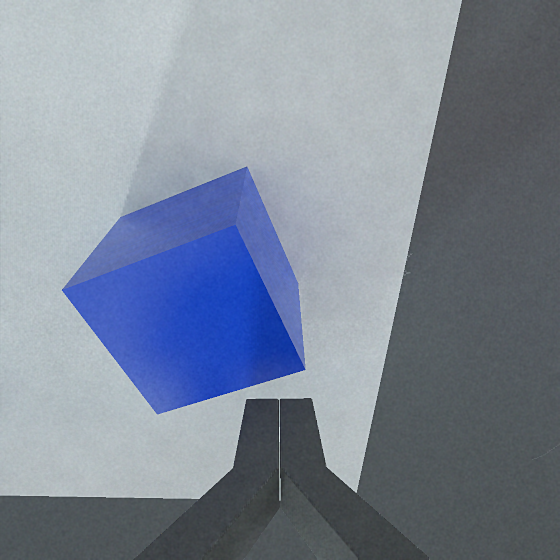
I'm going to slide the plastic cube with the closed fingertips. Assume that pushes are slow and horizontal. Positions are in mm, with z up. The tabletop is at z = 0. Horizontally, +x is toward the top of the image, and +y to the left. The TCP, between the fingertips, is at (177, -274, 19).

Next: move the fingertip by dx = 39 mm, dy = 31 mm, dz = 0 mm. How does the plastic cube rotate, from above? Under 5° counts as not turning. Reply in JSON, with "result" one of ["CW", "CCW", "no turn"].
{"result": "CW"}

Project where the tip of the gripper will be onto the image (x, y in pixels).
(159, 314)

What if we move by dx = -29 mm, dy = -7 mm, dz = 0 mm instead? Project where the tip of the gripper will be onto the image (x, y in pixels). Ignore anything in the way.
(299, 479)

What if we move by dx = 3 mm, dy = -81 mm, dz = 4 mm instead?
(551, 422)

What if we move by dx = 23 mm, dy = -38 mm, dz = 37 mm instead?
(465, 483)

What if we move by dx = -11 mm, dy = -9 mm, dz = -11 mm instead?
(306, 417)

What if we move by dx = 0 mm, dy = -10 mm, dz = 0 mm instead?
(312, 419)
